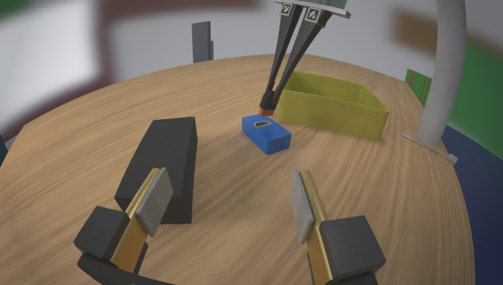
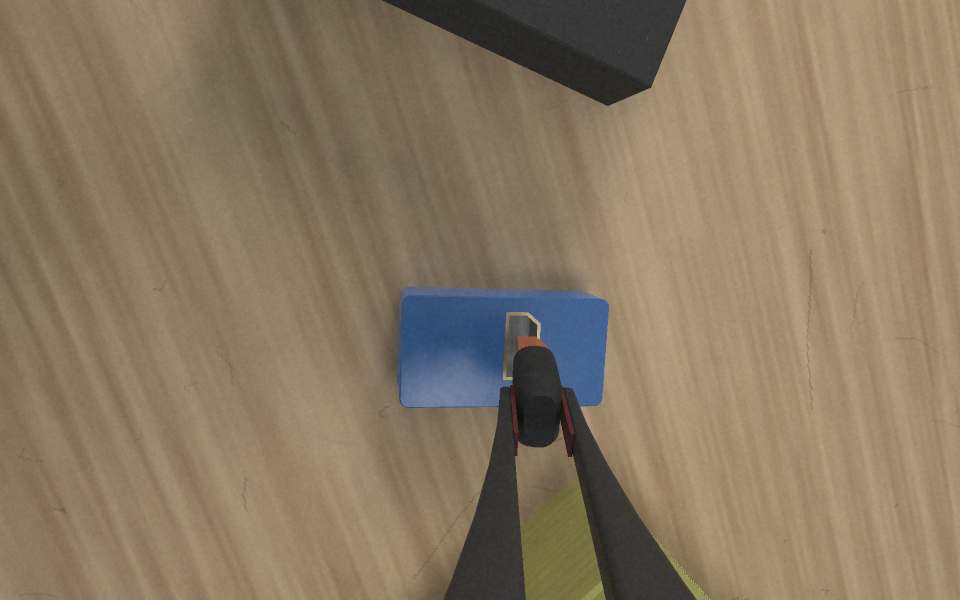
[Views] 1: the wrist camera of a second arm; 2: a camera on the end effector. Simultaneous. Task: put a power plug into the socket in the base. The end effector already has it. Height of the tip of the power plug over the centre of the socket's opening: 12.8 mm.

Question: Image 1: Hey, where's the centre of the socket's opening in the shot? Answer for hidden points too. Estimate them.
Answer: (261, 123)
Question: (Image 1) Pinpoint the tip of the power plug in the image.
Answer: (264, 114)
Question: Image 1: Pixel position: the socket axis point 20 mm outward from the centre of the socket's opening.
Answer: (262, 109)
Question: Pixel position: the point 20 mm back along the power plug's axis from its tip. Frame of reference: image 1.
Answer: (270, 100)
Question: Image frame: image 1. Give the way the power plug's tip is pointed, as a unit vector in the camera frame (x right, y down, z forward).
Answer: [-0.29, 0.78, 0.56]
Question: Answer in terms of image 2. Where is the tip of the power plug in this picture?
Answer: (530, 366)
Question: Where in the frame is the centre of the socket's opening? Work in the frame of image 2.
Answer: (522, 346)
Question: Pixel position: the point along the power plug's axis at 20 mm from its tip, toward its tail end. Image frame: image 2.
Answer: (535, 398)
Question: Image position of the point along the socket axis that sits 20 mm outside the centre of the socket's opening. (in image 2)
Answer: (538, 361)
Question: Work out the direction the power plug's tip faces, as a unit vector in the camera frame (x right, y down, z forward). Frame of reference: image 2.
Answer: [0.01, -0.34, 0.94]
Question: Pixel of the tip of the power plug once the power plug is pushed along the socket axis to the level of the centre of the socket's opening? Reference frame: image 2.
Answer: (521, 356)
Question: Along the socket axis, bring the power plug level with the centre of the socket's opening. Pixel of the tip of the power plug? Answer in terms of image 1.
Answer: (264, 123)
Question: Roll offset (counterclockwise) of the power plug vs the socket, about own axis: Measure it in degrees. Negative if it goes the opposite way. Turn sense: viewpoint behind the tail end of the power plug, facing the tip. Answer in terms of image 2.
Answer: 3
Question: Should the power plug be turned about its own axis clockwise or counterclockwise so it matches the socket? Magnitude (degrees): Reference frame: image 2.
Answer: 3° clockwise
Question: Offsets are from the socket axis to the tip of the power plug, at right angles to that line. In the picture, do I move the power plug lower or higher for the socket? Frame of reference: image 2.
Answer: Move it higher in the picture.
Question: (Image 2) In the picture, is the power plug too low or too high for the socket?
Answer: It's too low in the picture.
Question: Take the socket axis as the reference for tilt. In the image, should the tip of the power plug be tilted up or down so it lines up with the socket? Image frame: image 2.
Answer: down
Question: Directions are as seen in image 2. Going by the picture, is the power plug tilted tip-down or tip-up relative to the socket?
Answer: tip-up
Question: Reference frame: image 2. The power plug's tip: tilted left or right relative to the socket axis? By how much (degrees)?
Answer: 10° right
